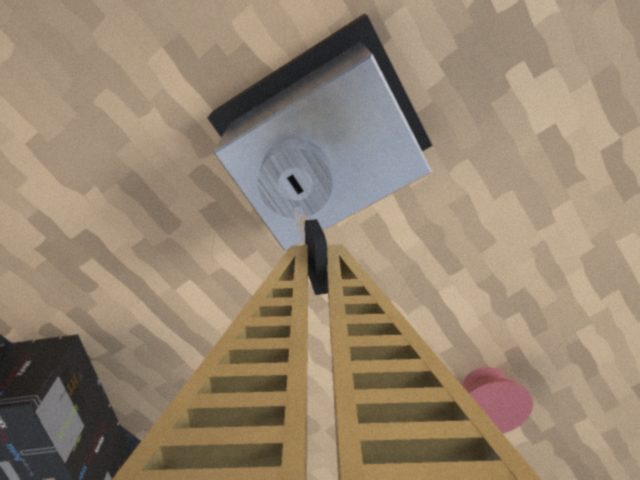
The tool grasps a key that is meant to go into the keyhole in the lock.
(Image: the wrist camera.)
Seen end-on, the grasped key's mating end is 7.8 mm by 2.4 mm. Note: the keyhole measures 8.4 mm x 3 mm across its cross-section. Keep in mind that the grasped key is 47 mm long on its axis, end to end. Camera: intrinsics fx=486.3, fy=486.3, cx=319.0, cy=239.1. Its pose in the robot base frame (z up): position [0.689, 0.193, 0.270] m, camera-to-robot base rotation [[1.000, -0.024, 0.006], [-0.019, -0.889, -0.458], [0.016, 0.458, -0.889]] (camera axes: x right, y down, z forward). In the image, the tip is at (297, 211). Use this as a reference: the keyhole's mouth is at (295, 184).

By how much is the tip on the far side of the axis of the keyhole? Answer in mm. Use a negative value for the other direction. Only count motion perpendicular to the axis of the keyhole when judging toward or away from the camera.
+2.8

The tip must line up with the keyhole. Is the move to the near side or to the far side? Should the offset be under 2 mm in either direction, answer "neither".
Near side

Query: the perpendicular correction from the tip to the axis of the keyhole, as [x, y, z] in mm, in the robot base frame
[-1.1, 2.9, 0.0]

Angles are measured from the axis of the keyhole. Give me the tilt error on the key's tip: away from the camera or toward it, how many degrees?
Away from the camera, 4°

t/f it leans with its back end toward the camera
true

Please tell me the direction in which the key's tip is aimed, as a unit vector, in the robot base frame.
[-0.17, -0.05, -0.98]

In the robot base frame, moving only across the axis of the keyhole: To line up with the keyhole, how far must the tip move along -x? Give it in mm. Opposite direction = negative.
+1.1

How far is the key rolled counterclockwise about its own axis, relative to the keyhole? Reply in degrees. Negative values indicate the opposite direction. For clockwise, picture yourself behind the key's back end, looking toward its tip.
-30
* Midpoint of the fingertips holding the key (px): (317, 253)
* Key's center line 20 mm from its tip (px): (306, 233)
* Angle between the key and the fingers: 10 degrees
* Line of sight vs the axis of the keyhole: 21 degrees
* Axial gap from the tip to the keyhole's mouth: 19.9 mm
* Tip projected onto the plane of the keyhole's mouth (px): (298, 191)
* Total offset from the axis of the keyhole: 3.1 mm
